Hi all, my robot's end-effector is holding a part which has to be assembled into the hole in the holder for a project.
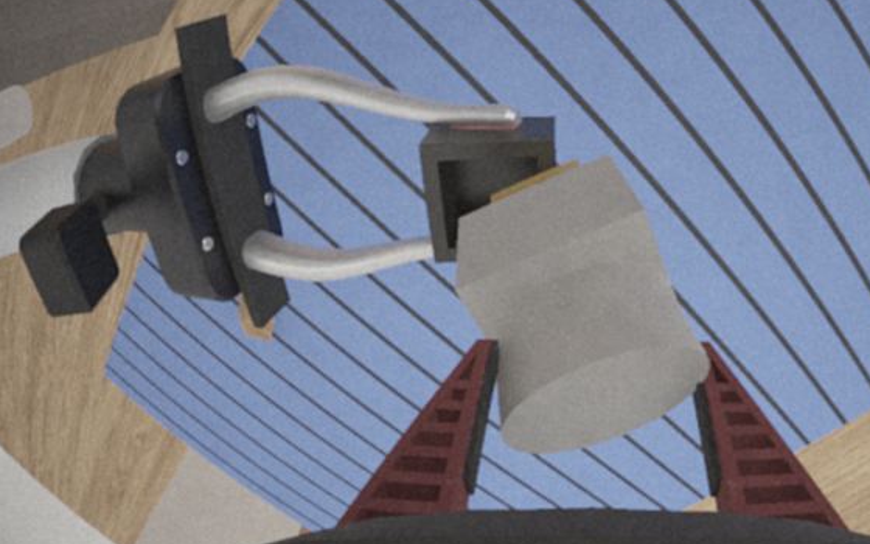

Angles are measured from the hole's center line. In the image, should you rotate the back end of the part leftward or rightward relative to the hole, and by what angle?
Leftward, 7°

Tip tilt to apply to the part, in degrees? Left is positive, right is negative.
-7°

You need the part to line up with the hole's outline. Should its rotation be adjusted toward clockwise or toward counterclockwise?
It should be adjusted toward clockwise.

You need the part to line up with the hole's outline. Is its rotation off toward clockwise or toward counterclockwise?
It's off toward counterclockwise.

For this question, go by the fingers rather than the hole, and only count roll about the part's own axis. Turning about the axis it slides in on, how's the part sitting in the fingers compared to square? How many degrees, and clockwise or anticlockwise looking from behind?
21 degrees anticlockwise

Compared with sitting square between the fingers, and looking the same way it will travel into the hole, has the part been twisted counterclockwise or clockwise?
counterclockwise

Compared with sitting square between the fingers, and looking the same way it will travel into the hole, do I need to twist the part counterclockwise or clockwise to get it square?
clockwise

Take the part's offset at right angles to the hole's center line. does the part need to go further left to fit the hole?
yes

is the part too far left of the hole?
no

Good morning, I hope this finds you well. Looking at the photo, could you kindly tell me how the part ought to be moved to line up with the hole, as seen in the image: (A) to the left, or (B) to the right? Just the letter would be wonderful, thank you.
A
